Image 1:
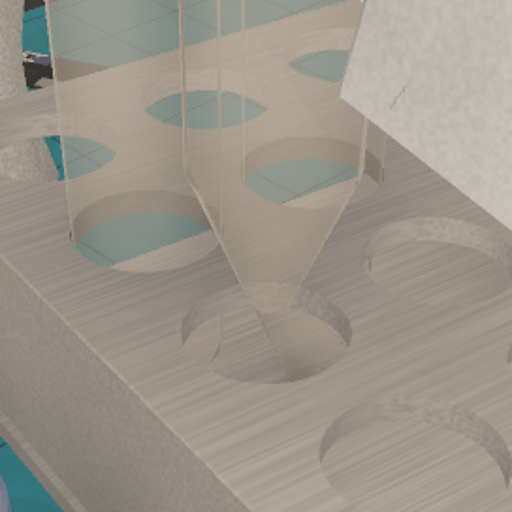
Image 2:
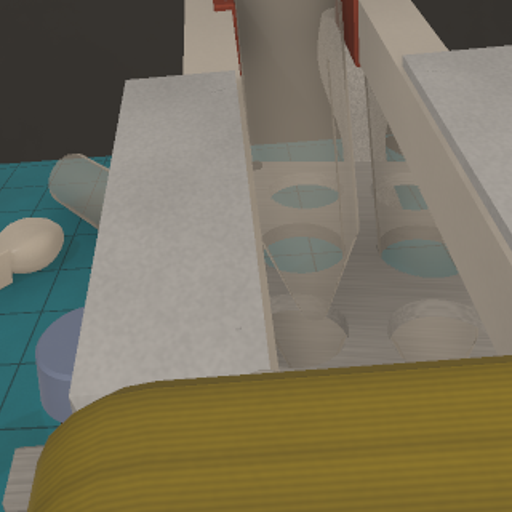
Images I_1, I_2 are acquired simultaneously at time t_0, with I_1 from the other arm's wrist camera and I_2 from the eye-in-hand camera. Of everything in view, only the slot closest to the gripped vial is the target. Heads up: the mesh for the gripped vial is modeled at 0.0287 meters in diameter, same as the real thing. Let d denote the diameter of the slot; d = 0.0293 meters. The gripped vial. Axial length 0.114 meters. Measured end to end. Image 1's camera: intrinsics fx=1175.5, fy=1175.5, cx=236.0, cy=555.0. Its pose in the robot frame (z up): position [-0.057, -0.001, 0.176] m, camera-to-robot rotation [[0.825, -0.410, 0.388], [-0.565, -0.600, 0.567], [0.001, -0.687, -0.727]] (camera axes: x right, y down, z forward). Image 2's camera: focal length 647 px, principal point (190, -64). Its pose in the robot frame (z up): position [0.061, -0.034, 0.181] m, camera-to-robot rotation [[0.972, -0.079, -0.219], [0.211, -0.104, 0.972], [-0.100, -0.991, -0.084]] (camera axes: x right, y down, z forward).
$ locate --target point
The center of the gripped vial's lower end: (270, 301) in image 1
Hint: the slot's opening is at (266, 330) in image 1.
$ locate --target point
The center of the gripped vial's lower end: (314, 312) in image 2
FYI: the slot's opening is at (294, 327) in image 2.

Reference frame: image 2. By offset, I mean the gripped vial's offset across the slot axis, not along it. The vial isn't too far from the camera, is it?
Yes, it is.
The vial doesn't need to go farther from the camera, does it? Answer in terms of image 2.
No, it doesn't.
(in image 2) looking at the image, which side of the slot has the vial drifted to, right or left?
right
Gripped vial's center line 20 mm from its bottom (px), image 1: (272, 197)
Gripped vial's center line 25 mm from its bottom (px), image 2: (306, 227)
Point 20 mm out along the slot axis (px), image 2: (287, 258)
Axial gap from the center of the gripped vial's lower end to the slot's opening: 0.4 mm
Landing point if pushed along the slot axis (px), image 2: (314, 313)
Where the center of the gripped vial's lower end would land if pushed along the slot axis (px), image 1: (270, 303)
